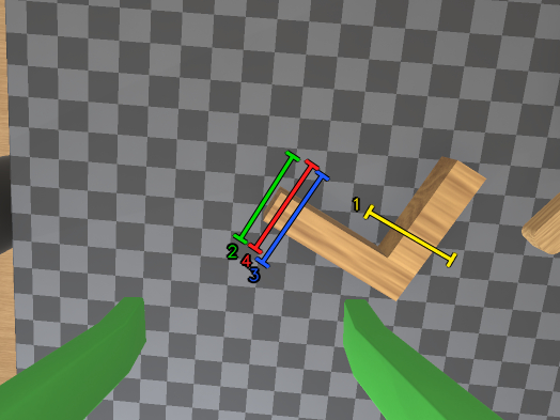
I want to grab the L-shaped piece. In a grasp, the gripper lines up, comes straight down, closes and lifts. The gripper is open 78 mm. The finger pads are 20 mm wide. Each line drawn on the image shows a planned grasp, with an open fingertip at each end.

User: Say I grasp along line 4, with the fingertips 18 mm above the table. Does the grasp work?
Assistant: Yes.
